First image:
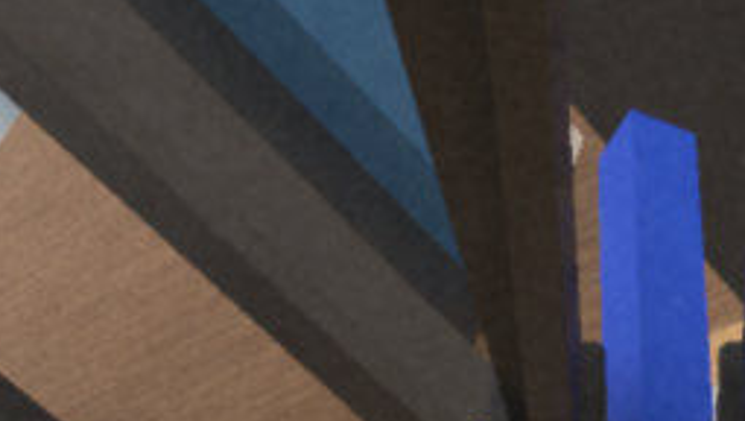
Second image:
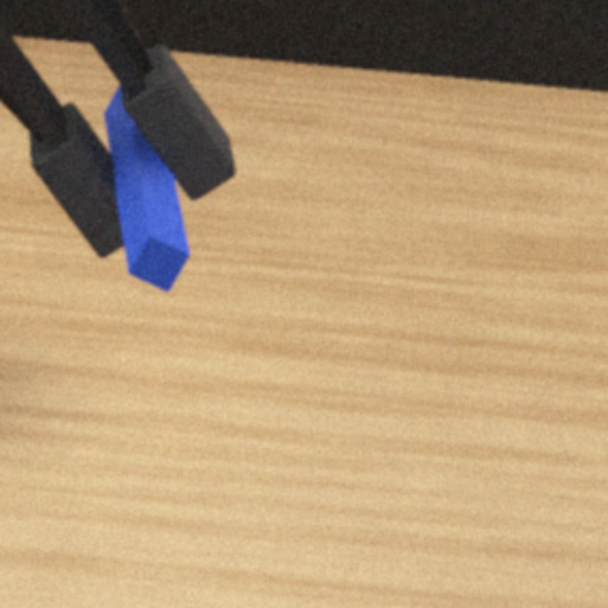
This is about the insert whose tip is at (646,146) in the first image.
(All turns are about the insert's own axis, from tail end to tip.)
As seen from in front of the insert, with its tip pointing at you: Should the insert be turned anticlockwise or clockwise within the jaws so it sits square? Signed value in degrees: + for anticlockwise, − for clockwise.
-28
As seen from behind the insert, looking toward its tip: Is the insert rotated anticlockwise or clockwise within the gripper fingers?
Clockwise
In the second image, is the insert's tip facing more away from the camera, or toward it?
Toward
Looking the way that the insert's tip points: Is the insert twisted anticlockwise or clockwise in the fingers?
Clockwise
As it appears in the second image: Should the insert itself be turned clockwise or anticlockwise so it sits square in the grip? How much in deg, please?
Clockwise, 28°
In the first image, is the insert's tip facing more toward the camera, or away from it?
Away
